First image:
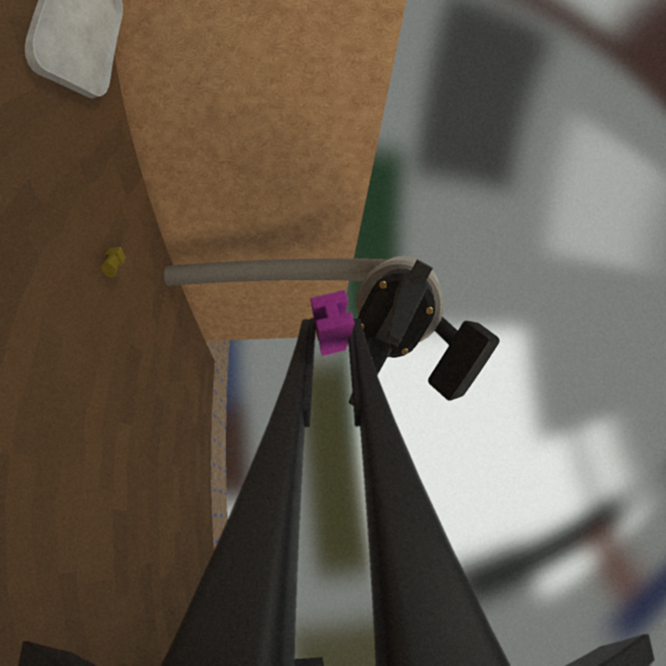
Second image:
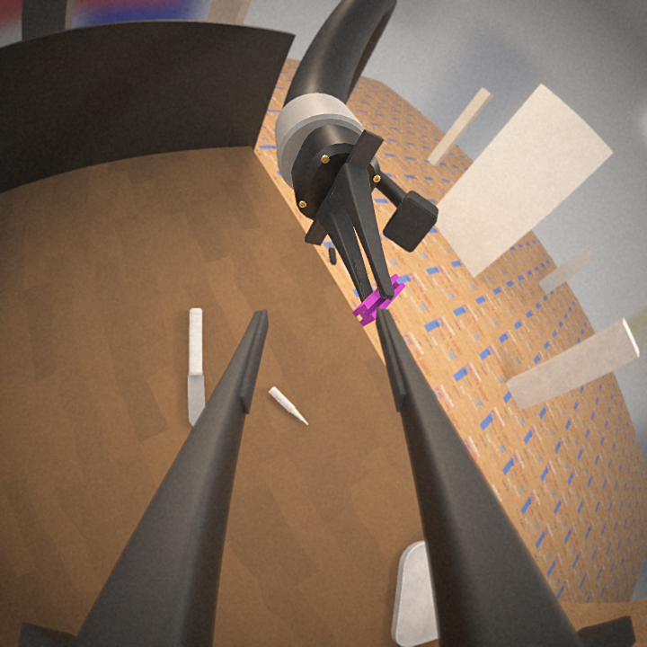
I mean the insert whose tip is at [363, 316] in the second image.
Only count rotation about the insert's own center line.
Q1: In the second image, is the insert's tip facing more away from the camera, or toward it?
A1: toward
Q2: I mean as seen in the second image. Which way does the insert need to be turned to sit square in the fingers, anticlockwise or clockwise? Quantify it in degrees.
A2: anticlockwise, 13.4°
